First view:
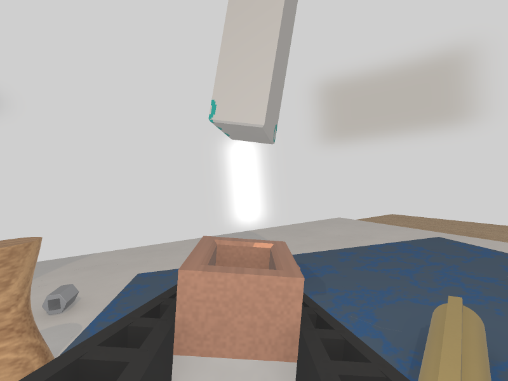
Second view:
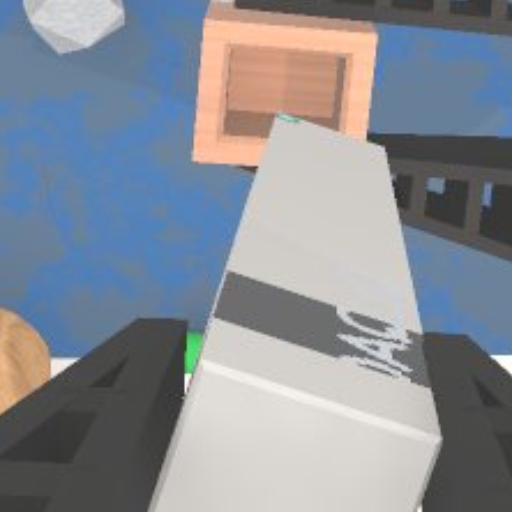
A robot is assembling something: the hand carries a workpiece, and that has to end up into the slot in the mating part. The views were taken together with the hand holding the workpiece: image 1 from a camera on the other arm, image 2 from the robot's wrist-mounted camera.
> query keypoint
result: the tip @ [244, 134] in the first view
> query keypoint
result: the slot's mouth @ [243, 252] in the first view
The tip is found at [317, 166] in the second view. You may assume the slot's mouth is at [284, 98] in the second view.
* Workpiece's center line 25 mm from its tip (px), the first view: [262, 24]
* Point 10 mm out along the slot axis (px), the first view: [246, 212]
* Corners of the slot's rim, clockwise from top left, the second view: [230, 49], [347, 59], [337, 145], [222, 136]
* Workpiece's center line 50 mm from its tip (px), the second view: [306, 307]
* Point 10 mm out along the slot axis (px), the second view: [285, 115]
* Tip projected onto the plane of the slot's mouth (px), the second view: [310, 109]
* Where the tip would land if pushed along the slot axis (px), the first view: [235, 257]
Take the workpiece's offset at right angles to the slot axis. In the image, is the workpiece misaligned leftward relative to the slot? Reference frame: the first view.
Yes
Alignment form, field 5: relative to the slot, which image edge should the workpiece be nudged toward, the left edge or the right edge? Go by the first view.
Right edge
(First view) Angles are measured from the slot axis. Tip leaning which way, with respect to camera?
Toward the camera.
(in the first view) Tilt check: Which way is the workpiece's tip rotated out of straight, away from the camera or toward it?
The tip is rotated 4° toward the camera.
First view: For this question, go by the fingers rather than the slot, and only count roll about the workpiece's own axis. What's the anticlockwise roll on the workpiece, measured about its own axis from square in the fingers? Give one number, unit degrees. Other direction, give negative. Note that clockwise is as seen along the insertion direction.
-15
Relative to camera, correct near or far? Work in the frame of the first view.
Far
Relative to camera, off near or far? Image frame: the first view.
Near
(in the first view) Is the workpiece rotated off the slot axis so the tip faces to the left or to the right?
Left
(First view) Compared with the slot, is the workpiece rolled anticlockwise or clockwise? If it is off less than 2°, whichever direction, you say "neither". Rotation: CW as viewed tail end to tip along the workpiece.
Clockwise
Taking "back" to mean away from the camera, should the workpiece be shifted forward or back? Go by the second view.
forward
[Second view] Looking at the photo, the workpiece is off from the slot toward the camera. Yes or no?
No
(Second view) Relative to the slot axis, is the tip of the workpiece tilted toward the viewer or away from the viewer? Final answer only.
Away
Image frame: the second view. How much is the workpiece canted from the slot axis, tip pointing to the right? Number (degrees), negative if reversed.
3
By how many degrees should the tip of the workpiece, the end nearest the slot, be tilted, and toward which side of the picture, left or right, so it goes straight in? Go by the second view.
3° to the left
